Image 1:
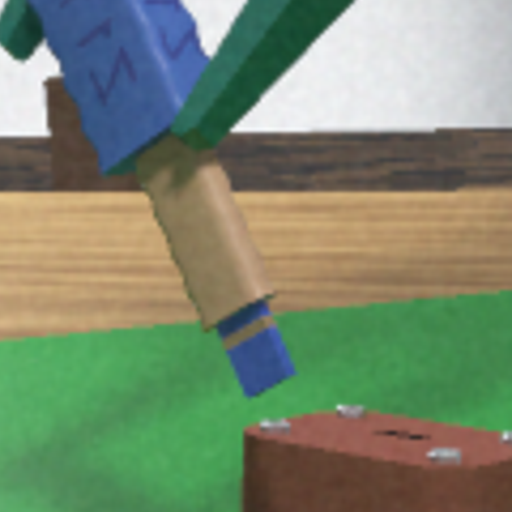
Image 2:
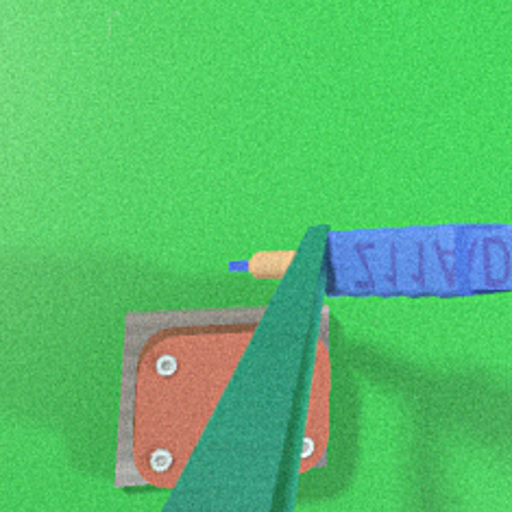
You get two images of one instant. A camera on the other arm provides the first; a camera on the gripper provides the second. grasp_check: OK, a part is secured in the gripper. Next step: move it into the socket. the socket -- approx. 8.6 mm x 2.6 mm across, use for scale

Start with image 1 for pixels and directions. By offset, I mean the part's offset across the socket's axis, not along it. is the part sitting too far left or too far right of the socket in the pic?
too far left
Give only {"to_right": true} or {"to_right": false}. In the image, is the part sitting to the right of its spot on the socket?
{"to_right": false}
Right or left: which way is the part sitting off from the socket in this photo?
left
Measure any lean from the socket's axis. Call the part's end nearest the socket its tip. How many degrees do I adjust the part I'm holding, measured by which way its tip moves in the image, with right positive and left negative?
-25°
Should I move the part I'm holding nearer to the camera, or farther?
I should move it farther.
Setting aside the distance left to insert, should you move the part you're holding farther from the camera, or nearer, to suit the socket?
Farther
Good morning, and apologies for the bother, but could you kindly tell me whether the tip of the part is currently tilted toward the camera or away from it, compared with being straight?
Toward
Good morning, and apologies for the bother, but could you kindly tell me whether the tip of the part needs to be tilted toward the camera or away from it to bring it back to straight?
Away
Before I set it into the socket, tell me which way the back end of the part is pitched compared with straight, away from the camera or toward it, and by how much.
Away from the camera by 16°
